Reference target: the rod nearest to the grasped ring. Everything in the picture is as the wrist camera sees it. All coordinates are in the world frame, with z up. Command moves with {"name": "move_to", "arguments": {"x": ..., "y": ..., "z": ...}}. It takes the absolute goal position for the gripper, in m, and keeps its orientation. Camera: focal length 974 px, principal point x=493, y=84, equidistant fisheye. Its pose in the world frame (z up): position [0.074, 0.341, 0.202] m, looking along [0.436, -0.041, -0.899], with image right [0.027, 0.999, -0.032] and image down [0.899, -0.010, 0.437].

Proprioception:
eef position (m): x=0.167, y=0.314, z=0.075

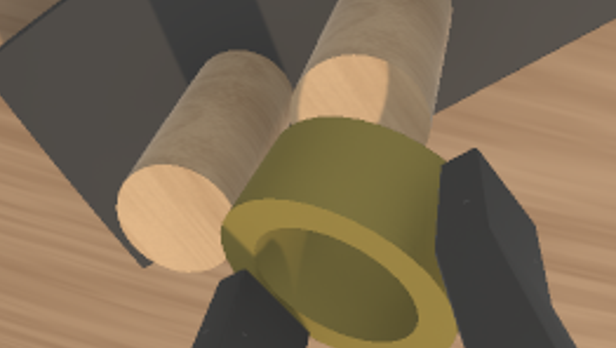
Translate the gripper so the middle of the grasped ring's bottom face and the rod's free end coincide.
{"name": "move_to", "arguments": {"x": 0.157, "y": 0.310, "z": 0.064}}
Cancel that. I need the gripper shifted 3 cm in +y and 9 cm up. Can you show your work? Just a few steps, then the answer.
Now at x=0.167, y=0.314, z=0.075
Move by x=0.000, y=0.030, z=0.090
x: 0.167 + 0.000 = 0.167
y: 0.314 + 0.030 = 0.344
z: 0.075 + 0.090 = 0.165
Answer: {"name": "move_to", "arguments": {"x": 0.167, "y": 0.344, "z": 0.165}}
